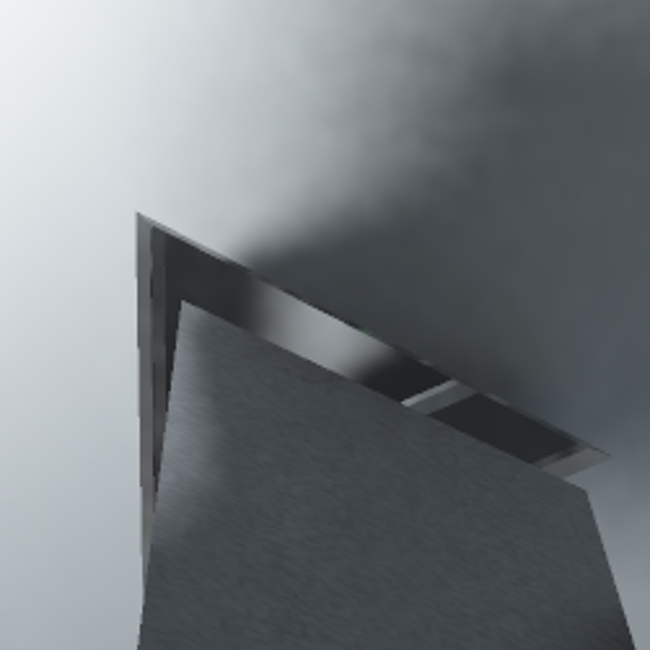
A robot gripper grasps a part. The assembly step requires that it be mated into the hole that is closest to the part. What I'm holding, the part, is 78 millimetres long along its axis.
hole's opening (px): (297, 450)
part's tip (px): (324, 493)
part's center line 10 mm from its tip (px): (328, 570)
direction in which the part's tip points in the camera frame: [0.01, -0.30, 0.95]
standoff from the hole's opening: 4.3 mm
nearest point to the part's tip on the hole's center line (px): (298, 485)
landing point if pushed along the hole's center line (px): (323, 457)
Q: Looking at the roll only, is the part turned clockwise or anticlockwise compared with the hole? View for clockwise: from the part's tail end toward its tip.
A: anticlockwise
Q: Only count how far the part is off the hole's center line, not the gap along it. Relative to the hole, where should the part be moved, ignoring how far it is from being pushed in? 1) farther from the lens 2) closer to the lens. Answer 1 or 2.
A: 2
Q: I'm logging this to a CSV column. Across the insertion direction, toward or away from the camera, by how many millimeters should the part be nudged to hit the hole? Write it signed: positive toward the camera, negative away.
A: 0.8
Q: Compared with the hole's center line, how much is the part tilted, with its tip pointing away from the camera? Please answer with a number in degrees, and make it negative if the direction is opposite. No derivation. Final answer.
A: 7
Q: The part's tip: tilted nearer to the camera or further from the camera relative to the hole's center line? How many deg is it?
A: further, 7°
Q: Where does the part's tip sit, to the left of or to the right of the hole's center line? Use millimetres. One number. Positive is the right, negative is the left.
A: 2.1
